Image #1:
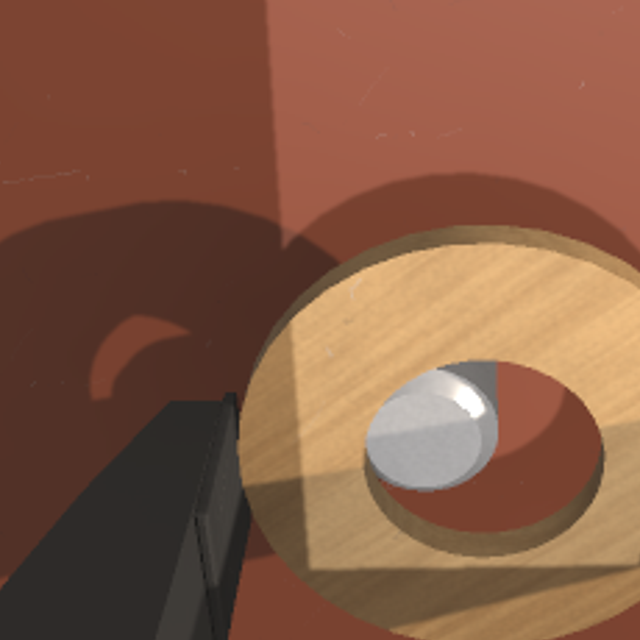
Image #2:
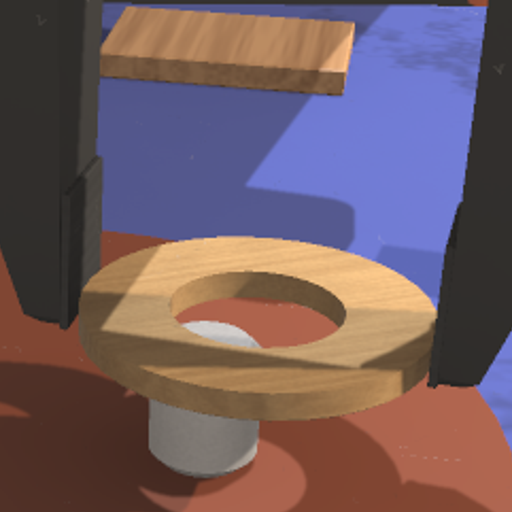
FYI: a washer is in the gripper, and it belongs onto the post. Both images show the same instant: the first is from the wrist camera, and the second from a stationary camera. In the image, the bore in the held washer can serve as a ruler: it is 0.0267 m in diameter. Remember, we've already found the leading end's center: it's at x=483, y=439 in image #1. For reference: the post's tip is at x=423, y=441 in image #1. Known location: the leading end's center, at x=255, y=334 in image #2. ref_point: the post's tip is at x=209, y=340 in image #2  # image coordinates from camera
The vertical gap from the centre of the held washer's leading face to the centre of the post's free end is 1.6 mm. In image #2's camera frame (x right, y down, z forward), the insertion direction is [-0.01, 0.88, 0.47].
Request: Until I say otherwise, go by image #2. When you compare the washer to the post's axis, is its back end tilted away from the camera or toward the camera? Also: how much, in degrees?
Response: away, 1 deg
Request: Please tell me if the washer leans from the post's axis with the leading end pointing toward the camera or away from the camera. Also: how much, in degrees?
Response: toward, 1 deg
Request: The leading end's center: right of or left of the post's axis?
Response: right
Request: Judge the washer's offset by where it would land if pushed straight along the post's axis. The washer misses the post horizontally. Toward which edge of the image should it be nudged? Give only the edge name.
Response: left
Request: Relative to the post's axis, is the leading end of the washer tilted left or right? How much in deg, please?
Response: 0 deg
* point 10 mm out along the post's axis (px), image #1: x=421, y=494
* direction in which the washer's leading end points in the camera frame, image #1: [0.01, -0.54, 0.84]
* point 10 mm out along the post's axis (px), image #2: x=212, y=281
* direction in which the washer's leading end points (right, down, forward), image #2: [0.00, 0.89, 0.46]
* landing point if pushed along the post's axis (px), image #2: x=254, y=344
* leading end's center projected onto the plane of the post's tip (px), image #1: x=483, y=431
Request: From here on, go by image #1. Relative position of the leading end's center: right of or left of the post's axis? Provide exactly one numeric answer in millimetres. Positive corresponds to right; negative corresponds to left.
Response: 6.8
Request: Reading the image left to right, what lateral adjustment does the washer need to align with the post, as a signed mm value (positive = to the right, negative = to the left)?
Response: -6.8 mm
